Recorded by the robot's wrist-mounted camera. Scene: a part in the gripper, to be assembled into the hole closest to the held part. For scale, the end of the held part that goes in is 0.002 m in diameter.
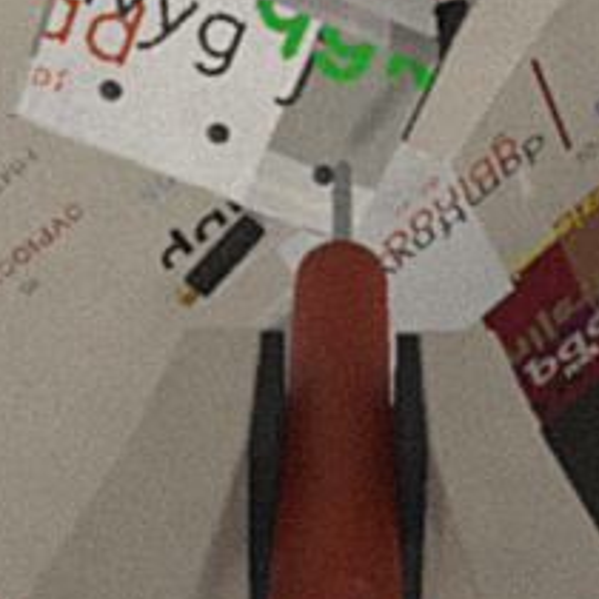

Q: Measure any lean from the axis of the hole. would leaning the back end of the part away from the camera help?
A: yes

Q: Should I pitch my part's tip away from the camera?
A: No.

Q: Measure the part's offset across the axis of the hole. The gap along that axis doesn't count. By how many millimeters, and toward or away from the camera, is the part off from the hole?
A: 2.4 mm toward the camera.

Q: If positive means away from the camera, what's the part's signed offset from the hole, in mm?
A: -2.4 mm

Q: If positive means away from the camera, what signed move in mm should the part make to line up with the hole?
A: +2.4 mm

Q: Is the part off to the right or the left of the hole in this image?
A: The right

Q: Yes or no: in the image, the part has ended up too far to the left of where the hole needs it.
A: No
